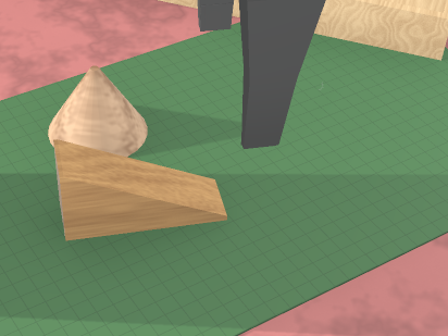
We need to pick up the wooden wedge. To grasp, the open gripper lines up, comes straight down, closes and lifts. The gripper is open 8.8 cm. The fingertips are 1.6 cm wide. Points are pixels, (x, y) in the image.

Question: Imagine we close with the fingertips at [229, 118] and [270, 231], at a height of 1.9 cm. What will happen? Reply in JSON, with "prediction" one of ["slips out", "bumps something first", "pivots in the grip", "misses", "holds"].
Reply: {"prediction": "misses"}
